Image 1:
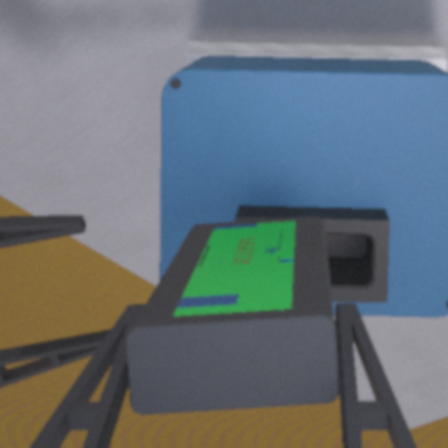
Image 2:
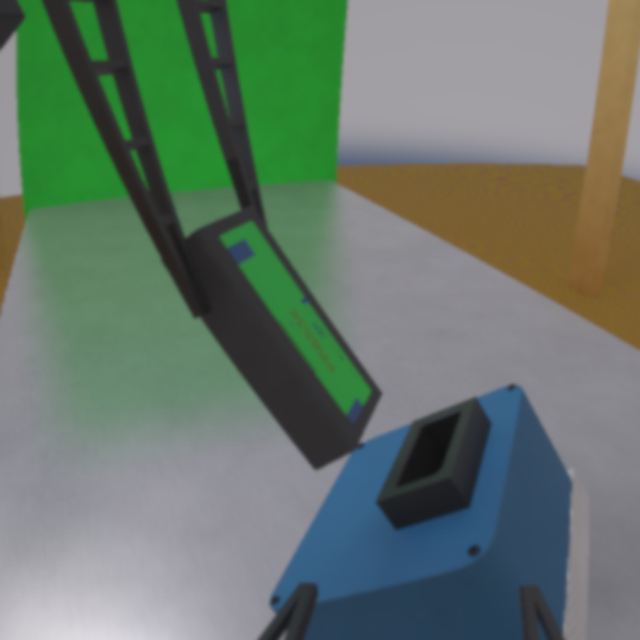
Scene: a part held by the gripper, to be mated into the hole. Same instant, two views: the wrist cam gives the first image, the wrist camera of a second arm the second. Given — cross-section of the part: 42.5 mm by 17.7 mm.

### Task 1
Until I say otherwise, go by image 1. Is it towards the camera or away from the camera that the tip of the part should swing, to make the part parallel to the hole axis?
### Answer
Towards

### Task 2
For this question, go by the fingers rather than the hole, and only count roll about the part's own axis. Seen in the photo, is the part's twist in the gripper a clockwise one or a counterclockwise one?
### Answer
It's a counterclockwise twist.

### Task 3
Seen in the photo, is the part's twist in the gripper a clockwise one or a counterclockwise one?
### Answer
It's a counterclockwise twist.

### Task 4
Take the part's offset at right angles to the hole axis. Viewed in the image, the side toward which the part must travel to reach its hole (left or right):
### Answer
Right

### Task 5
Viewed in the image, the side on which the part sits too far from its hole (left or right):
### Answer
Left

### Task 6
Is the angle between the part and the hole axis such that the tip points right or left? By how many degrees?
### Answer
0°

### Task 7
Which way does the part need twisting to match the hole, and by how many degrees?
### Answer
Clockwise, 5°

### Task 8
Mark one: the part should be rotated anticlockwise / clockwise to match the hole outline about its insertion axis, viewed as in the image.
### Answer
clockwise

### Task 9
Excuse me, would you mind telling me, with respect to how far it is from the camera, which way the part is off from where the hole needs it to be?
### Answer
Too near the camera
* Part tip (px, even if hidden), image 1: [258, 247]
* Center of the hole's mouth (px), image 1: [311, 260]
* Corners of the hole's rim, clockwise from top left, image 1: [250, 232], [373, 236], [372, 287], [249, 284]
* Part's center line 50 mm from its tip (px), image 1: [245, 307]
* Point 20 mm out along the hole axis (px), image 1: [311, 284]
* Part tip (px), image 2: [350, 429]
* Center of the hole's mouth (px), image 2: [429, 445]
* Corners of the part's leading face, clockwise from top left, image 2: [347, 412], [383, 392], [355, 450], [314, 472]
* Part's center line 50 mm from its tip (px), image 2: [262, 308]
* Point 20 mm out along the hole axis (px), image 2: [401, 401]
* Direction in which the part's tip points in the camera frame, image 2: [0.53, 0.80, 0.26]
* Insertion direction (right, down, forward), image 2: [0.47, 0.83, 0.29]
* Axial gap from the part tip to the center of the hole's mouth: 24 mm
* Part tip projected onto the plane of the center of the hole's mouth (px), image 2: [387, 483]
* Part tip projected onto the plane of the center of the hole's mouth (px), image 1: [263, 222]
